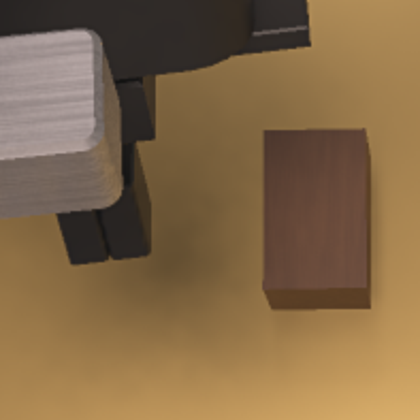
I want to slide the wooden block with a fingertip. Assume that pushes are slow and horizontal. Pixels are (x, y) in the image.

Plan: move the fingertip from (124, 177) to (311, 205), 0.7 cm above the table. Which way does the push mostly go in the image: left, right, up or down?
right

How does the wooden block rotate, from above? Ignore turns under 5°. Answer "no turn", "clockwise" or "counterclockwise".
clockwise
